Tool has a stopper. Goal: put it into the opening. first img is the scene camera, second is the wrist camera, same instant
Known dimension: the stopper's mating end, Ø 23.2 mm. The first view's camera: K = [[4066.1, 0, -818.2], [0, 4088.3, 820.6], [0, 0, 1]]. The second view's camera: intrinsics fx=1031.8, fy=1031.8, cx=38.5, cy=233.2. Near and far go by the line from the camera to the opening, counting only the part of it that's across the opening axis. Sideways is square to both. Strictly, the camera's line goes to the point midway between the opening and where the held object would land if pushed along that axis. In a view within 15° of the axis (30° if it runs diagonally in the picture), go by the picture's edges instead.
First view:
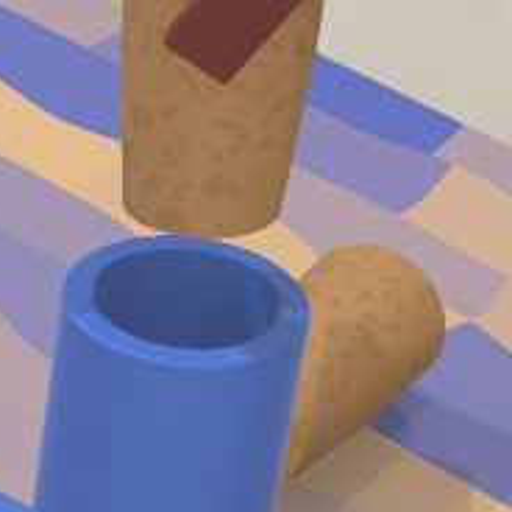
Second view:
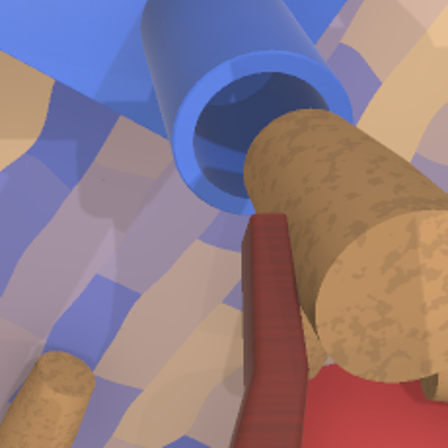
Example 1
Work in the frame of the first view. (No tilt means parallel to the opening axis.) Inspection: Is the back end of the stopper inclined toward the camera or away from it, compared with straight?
The back end is inclined 5° away from the camera.
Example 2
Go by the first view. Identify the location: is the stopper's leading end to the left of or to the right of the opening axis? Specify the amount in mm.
0.0 mm
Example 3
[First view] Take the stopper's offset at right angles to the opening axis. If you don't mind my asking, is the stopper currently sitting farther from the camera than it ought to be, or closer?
farther
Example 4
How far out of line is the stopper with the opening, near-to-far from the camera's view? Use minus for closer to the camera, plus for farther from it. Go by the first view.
+4.2 mm
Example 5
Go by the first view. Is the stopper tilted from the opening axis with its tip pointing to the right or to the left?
right
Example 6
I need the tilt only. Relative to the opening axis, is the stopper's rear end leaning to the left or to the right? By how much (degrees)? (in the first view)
3° left
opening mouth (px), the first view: (186, 298)
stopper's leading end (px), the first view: (201, 204)
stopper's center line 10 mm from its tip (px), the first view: (209, 130)
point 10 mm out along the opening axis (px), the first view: (197, 228)
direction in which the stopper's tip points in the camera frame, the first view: [0.04, 0.83, 0.55]
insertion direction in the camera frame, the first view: [0.02, 0.77, 0.63]
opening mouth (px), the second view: (262, 137)
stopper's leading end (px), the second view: (302, 165)
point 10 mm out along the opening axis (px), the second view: (274, 163)
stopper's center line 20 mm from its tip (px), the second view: (347, 220)
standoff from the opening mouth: 10.9 mm
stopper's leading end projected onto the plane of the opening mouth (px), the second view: (287, 137)
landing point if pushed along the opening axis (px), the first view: (189, 280)
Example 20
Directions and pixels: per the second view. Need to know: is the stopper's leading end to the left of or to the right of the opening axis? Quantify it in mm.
3.7 mm right
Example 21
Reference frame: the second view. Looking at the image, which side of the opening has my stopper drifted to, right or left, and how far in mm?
Right, 3.7 mm
